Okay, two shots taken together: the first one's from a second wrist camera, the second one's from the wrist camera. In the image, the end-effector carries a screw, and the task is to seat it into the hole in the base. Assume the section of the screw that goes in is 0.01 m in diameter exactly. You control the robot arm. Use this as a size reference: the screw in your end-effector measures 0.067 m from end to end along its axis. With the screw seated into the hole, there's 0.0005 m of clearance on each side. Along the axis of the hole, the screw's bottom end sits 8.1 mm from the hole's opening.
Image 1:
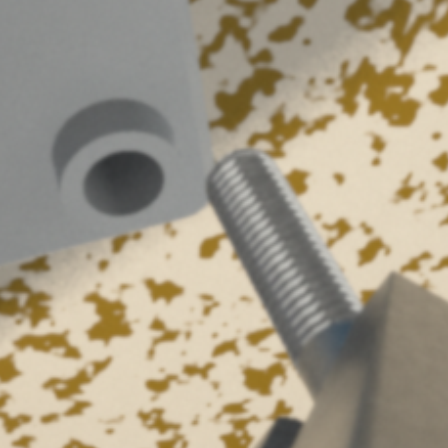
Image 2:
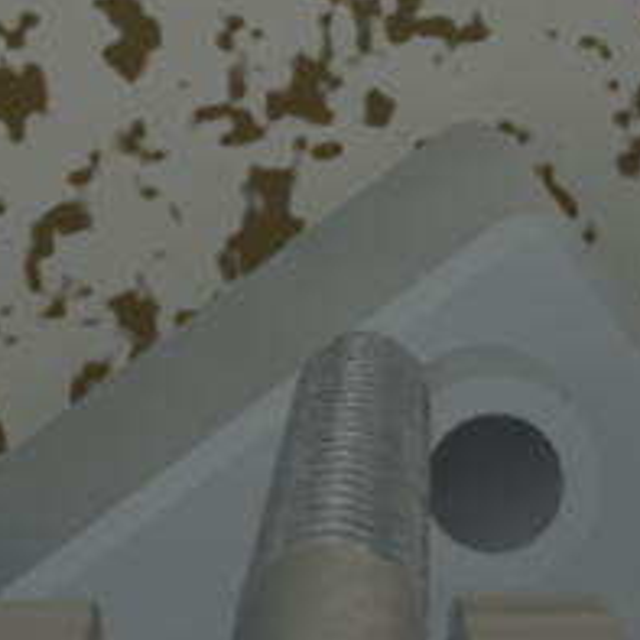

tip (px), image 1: [240, 179]
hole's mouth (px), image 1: [123, 184]
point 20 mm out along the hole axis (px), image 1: [154, 286]
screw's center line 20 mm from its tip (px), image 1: [293, 273]
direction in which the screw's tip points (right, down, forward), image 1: [-0.30, -0.66, 0.69]
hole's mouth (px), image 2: [494, 483]
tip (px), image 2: [363, 396]
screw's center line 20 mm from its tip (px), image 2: [347, 514]
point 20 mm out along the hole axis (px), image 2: [536, 611]
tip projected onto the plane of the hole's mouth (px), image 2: [357, 358]
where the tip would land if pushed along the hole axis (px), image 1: [225, 141]
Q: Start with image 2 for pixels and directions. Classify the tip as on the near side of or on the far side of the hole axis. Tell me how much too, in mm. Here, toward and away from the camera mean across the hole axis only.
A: 12 mm to the near side
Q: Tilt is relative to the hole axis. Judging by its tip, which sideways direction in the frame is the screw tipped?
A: Right
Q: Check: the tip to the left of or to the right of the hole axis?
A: left
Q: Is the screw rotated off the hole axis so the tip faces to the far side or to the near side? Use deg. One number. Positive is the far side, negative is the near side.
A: 2
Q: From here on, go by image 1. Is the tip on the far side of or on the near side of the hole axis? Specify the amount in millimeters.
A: 1 mm to the near side
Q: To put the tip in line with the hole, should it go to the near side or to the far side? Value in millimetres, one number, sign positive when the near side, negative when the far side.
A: -1
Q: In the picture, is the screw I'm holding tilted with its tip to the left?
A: Yes
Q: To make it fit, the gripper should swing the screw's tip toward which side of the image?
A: Right
